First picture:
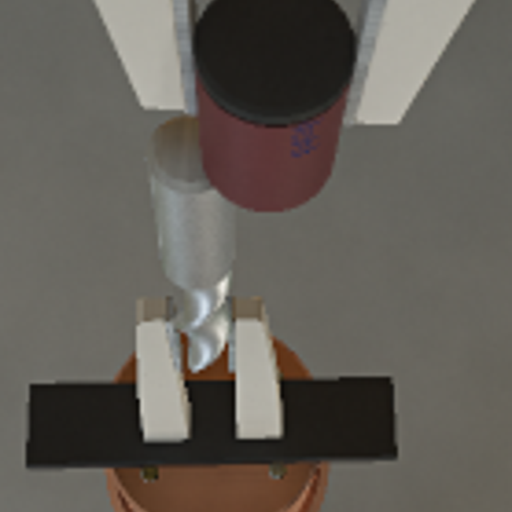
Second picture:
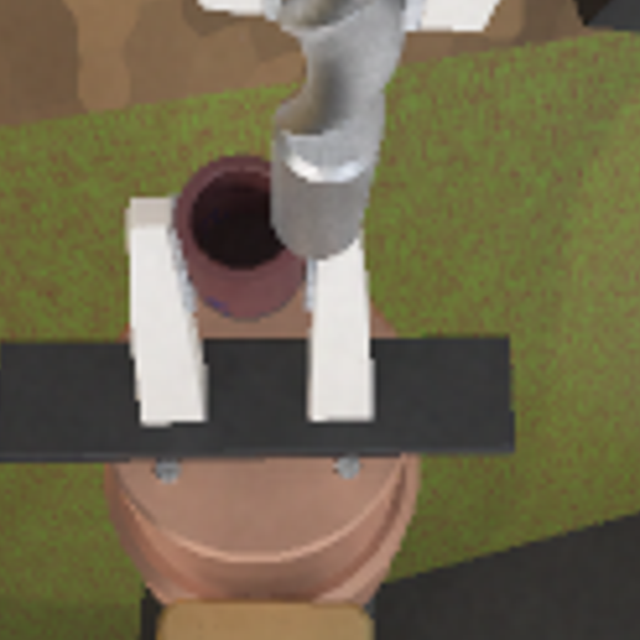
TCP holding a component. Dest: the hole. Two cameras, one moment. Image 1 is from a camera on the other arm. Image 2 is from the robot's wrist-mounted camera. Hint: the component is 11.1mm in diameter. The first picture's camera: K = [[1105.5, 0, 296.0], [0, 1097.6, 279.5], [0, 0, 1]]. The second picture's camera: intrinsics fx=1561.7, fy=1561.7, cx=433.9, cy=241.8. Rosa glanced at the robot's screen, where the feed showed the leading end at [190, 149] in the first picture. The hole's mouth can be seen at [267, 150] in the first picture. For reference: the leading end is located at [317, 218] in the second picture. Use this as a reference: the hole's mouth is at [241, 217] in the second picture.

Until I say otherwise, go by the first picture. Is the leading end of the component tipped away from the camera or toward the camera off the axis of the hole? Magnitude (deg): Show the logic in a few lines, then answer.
Leading end at [190, 149]
50 mm back along its center line: [198, 285]
If it were straight, that would be at [201, 282]
The difference has a component of 2.4 px toward the camera
At about 5.67 px/mm, that's 2.4 / 5.67 = 0.4 mm
Its tail end leans asin(0.4 / 50) = 0° that way
Answer: 0°
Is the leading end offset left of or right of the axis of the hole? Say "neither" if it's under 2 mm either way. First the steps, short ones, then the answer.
Leading end at [190, 149], hole at [267, 150]
Gap along the axis ≈ 0.6 mm
Pushed straight in, it lands at [190, 147]
Its miss has a component of 77.2 px left
Scale that way ≈ 8.17 px/mm
Offset = 77.2 / 8.17 = 9.4 mm
Answer: left
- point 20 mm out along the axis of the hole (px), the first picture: [263, 213]
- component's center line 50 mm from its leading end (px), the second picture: [332, 90]
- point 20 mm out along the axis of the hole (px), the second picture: [236, 173]
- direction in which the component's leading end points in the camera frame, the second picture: [-0.10, 0.23, 0.97]
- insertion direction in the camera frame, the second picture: [-0.09, 0.24, 0.97]
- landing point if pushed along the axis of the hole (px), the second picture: [317, 219]
